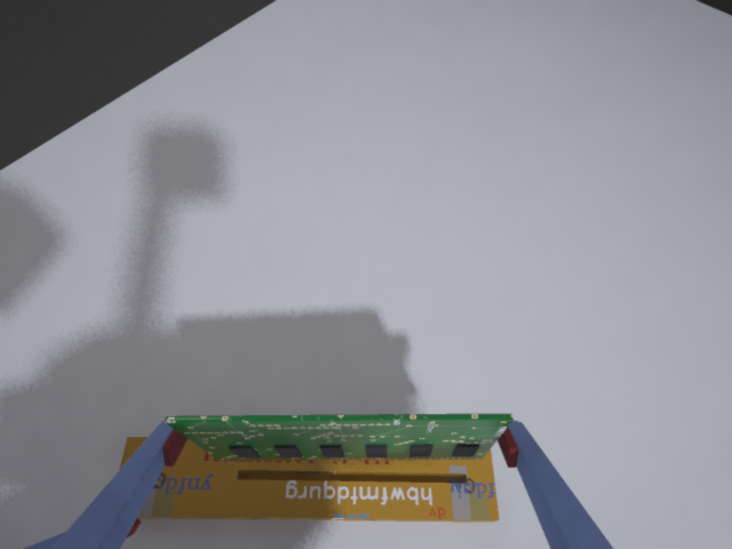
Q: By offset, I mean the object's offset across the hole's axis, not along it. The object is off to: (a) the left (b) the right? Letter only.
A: a
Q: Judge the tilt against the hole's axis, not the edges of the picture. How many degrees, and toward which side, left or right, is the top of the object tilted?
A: 7 degrees, left
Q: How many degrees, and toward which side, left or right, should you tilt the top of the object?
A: 7 degrees, right
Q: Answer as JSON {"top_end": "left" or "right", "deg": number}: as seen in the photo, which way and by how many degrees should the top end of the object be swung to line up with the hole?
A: {"top_end": "right", "deg": 7}
